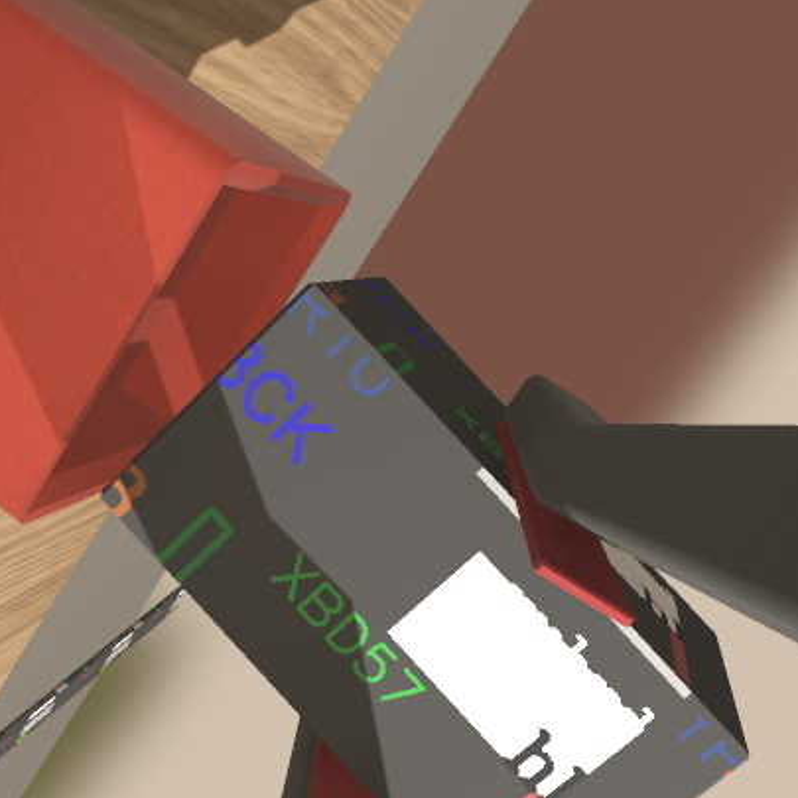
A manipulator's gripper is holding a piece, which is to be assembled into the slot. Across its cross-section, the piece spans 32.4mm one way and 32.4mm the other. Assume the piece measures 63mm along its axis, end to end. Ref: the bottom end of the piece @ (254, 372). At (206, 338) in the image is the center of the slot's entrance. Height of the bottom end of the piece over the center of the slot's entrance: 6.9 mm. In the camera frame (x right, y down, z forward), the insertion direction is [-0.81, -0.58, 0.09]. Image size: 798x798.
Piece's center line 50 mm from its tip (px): (546, 690)
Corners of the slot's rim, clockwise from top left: (226, 193), (334, 214), (192, 439), (45, 495)
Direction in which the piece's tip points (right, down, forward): [-0.68, -0.73, 0.02]
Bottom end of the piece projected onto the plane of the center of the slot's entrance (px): (206, 338)
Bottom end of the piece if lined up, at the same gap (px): (253, 372)
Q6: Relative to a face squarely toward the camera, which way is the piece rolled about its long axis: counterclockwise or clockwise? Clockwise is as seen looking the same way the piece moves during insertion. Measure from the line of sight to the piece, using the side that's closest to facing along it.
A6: Counterclockwise
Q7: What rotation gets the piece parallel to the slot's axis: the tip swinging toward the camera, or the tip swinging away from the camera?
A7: Away
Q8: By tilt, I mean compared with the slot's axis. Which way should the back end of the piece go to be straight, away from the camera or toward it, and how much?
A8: Toward the camera, 5 degrees.
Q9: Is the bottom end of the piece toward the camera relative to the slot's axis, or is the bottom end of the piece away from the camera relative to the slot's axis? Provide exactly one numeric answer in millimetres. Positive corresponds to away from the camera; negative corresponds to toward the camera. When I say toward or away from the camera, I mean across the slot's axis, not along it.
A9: +0.1
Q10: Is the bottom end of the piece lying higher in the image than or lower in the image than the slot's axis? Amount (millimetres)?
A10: 0.0 mm
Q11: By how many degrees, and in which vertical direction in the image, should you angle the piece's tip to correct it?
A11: 12° down
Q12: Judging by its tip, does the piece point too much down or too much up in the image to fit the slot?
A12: up
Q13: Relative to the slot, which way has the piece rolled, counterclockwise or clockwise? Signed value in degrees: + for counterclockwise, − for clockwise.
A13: 0
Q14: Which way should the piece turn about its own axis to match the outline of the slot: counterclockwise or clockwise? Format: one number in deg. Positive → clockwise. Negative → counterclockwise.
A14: 0
